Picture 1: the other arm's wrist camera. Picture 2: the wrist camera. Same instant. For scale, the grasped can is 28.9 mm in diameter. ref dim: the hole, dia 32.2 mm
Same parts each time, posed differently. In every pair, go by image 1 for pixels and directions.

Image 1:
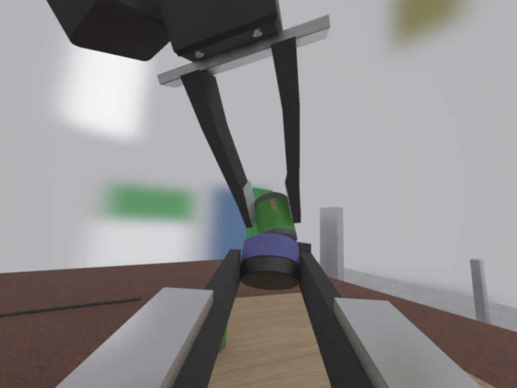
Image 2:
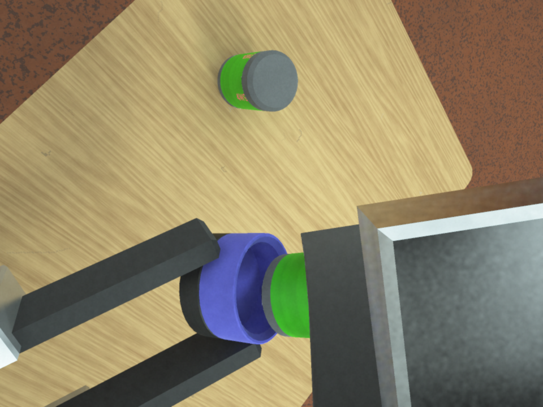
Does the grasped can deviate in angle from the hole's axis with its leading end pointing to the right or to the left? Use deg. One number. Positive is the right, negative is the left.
9
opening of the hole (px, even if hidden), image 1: (270, 246)
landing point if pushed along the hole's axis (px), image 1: (278, 249)
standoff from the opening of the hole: 4 mm

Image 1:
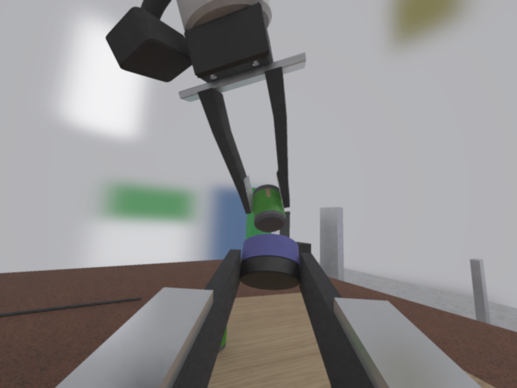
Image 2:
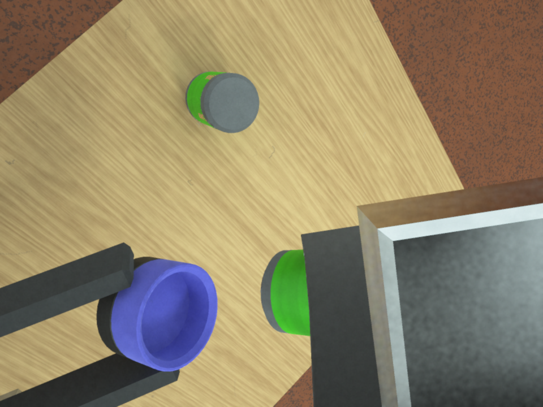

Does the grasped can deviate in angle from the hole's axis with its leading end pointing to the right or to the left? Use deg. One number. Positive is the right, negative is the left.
6
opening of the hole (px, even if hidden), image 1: (270, 246)
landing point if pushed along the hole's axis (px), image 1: (269, 258)
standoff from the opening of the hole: 30 mm
